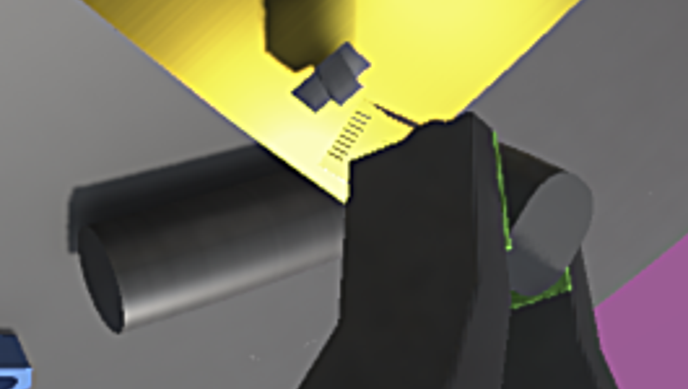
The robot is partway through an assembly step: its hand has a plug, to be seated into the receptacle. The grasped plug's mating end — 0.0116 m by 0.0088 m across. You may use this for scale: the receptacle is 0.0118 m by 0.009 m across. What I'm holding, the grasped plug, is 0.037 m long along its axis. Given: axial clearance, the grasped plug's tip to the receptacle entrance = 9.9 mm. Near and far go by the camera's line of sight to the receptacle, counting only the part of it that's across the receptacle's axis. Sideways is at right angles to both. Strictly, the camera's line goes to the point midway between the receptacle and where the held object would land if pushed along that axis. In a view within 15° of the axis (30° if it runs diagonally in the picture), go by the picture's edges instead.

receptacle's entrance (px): x=331, y=78
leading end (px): x=353, y=140
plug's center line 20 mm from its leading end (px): x=447, y=187
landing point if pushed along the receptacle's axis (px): x=331, y=102
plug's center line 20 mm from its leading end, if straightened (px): x=407, y=231
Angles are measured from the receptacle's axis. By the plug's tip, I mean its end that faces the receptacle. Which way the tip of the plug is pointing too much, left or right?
It points too much to the left.
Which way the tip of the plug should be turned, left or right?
It should be turned to the right.
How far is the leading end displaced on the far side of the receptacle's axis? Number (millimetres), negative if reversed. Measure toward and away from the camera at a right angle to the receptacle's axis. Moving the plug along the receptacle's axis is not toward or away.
4
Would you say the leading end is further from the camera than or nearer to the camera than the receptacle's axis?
further
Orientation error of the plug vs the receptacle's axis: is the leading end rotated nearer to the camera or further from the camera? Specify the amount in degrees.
5.6° further
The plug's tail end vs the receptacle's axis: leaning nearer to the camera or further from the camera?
nearer
